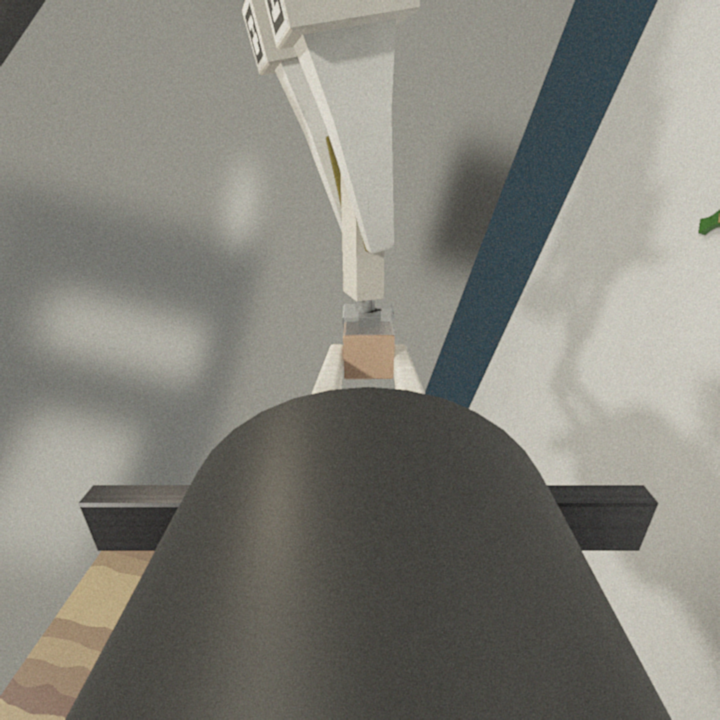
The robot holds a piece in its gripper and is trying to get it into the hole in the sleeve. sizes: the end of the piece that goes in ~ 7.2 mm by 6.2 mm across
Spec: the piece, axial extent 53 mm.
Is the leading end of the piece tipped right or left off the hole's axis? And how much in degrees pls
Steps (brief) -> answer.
Leading end at [363, 310]
20 mm back along its center line: [362, 252]
If it were straight, that would be at [362, 252]
The difference has a component of 0.0 px left
At about 2.99 px/mm, that's 0.0 / 2.99 = 0.0 mm
Its tail end leans asin(0.0 / 20) = 0° that way
Answer: 0 degrees

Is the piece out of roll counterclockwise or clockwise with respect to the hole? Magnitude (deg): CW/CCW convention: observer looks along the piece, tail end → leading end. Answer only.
counterclockwise, 19 degrees

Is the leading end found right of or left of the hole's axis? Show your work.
Leading end at [363, 310], hole at [368, 309]
Gap along the axis ≈ 0.2 mm
Pushed straight in, it lands at [363, 310]
Its miss has a component of 5.1 px left
Scale that way ≈ 2.82 px/mm
Offset = 5.1 / 2.82 = 1.8 mm
Answer: left

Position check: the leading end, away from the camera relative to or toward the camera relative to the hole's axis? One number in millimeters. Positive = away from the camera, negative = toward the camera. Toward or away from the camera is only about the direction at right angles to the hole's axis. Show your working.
Leading end at [363, 310], hole at [368, 309]
Gap along the axis ≈ 0.2 mm
Pushed straight in, it lands at [363, 310]
Its miss has a component of 0.8 px toward the camera
Scale that way ≈ 0.83 px/mm
Offset = 0.8 / 0.83 = 1.0 mm
Answer: -1.0

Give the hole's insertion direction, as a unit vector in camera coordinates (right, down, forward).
[0.00, 0.92, 0.40]

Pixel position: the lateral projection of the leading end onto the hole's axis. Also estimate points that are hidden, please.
[368, 309]
